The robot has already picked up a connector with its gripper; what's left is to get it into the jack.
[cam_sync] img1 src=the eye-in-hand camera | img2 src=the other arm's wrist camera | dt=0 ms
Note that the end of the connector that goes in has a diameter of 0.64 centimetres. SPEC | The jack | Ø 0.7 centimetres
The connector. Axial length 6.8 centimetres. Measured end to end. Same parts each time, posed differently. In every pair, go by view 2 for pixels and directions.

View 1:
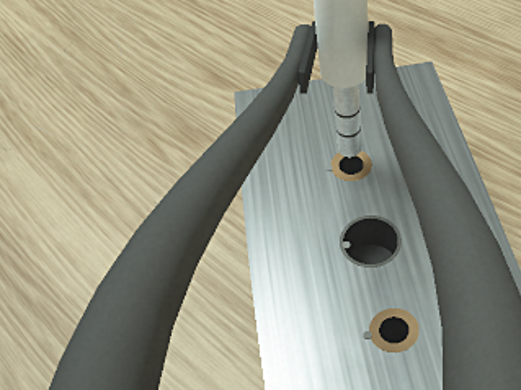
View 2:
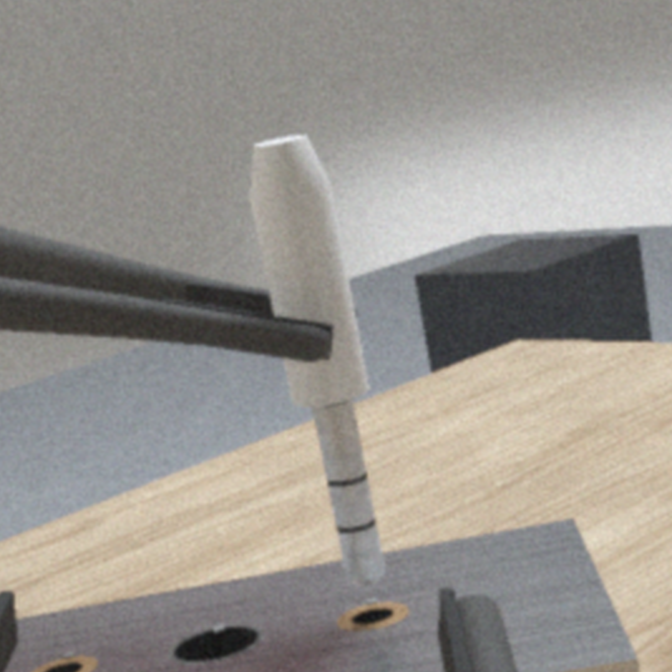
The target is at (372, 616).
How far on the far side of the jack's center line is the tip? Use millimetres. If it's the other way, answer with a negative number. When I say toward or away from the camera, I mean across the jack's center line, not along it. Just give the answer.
0.0

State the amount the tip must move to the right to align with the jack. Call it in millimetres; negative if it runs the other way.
-0.3

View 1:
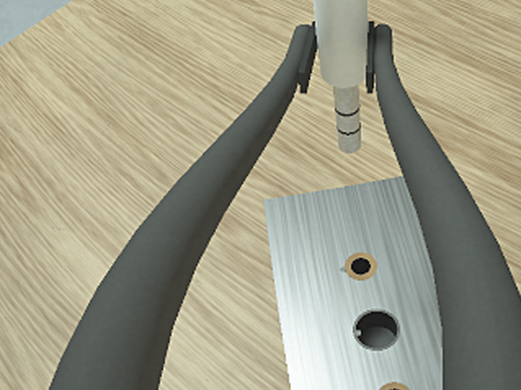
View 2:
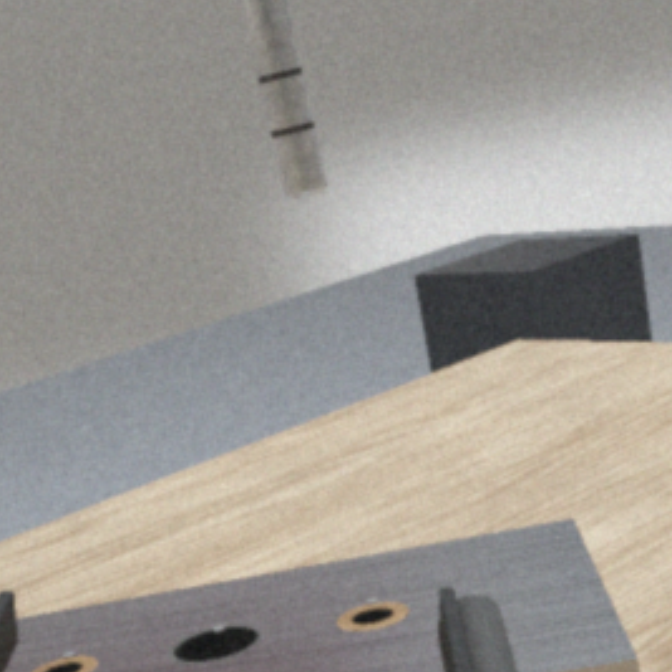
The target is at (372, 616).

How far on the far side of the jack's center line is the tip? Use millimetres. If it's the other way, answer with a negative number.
0.3

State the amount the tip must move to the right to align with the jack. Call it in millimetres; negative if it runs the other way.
-2.6

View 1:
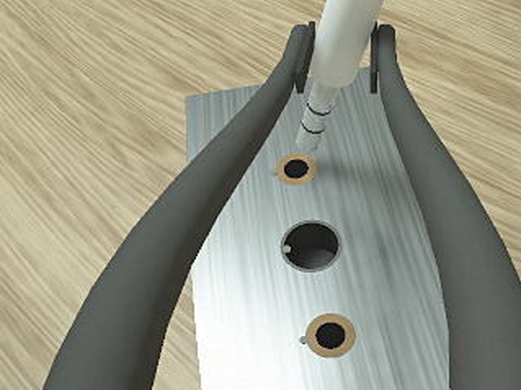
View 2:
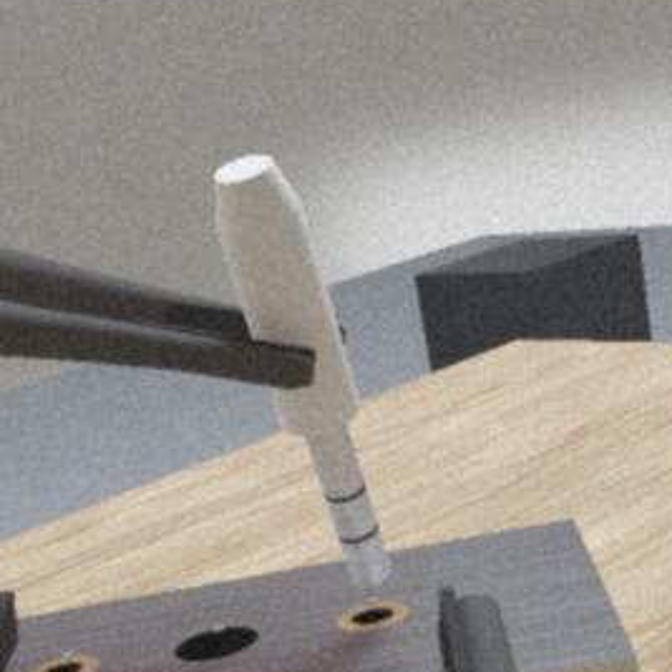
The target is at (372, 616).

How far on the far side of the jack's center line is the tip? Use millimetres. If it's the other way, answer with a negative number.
-4.1

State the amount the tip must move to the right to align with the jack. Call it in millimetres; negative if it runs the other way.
-1.2

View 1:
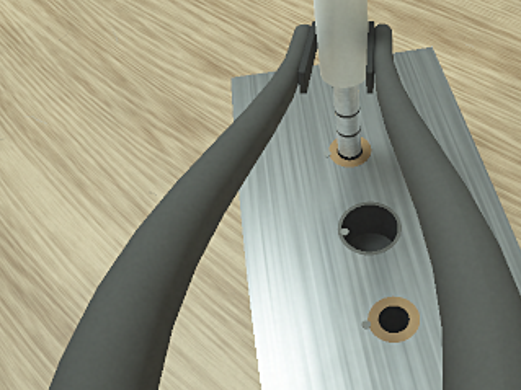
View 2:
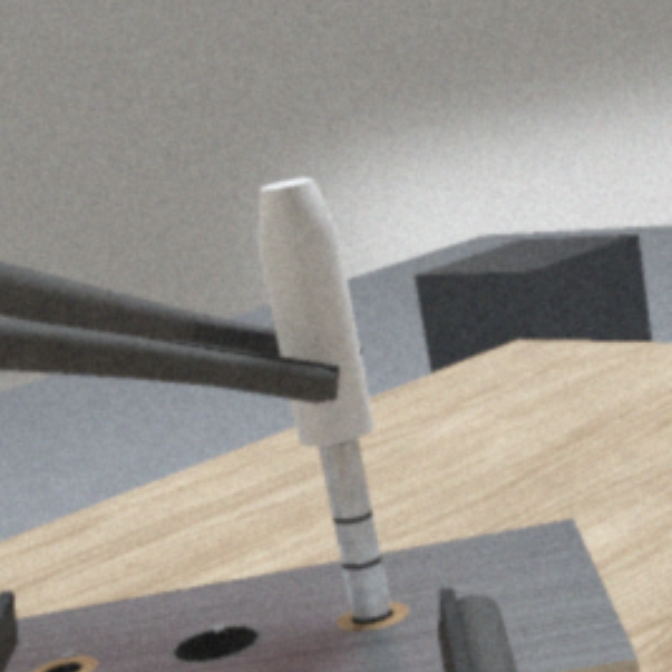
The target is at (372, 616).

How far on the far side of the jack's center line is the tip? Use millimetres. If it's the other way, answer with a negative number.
0.0

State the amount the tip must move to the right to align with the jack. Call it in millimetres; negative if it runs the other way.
0.0

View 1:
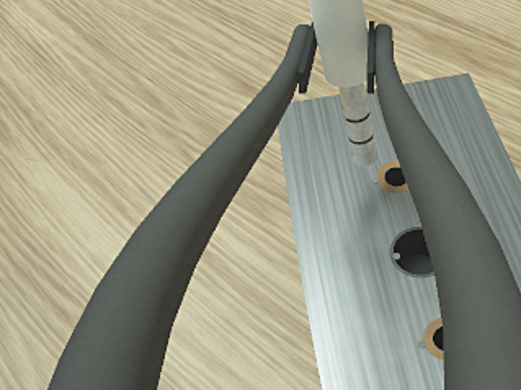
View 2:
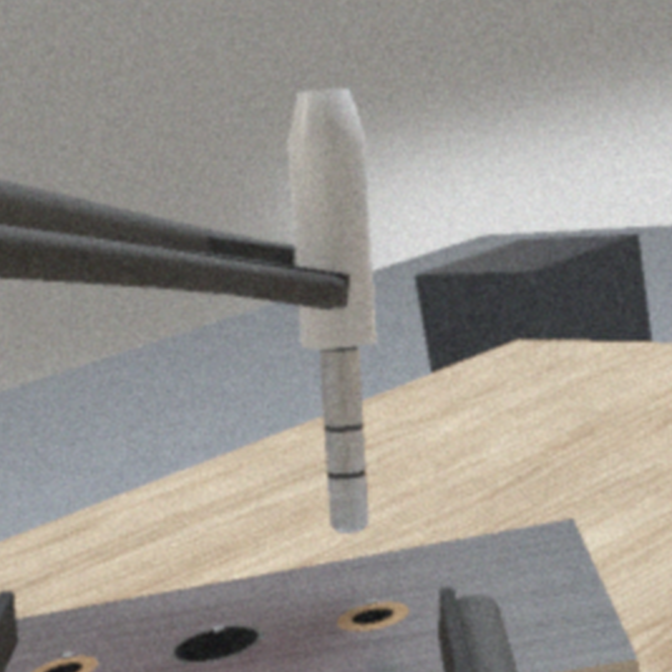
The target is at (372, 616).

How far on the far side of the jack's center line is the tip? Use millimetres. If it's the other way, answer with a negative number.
9.0

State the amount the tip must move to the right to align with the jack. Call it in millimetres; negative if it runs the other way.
0.9
